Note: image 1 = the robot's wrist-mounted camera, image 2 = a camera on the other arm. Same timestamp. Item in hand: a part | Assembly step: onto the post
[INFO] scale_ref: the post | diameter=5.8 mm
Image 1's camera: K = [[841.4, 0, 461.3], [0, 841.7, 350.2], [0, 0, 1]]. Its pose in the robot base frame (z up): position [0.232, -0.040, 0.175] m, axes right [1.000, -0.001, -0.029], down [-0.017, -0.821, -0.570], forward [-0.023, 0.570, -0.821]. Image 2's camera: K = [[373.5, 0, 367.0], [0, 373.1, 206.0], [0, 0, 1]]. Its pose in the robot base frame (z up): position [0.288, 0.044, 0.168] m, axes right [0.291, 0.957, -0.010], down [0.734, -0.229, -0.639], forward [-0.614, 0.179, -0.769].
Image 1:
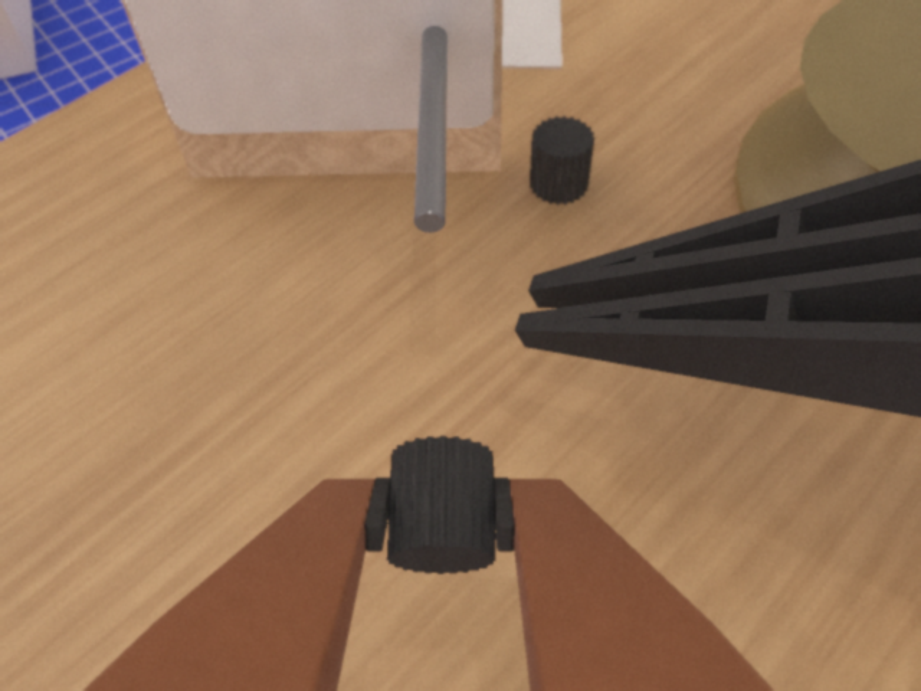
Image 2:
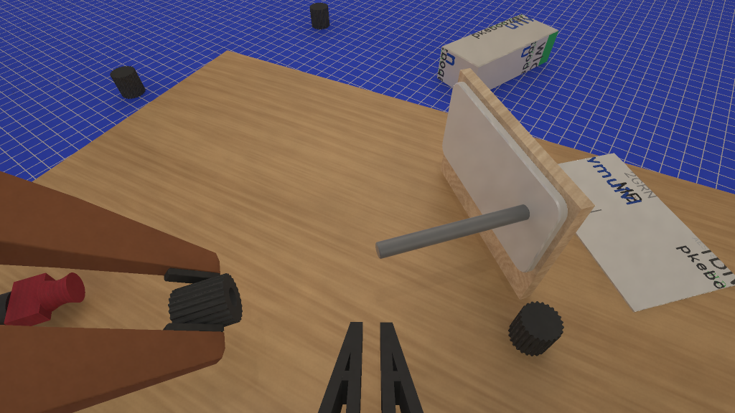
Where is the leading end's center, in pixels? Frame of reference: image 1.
[442, 455]

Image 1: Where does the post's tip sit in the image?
[429, 223]

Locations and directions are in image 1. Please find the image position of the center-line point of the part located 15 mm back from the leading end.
[441, 555]

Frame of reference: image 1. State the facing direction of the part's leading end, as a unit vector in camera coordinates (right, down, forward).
[0.00, -0.88, 0.48]

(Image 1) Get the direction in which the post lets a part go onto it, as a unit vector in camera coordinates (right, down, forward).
[0.00, -0.82, 0.57]

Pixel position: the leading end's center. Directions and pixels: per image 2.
[233, 297]

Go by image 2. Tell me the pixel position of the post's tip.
[377, 250]

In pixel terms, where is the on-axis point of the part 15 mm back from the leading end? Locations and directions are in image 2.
[183, 313]

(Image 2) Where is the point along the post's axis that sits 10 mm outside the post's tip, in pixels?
[348, 258]

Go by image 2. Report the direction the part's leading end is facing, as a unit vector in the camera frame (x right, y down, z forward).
[0.95, -0.29, 0.10]

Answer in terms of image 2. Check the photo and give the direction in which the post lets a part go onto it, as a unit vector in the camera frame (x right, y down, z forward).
[0.96, -0.23, 0.18]

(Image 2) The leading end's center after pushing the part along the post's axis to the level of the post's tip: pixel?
[380, 258]

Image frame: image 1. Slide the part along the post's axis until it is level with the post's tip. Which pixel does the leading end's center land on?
[445, 223]

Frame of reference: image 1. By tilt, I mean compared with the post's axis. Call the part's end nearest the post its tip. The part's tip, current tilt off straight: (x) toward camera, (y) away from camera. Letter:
x

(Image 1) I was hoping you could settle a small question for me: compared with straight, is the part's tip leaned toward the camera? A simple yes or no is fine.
Yes

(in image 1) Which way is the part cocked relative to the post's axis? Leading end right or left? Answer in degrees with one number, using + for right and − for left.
0

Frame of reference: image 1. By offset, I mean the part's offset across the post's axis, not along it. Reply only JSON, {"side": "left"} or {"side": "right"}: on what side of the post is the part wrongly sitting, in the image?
{"side": "right"}
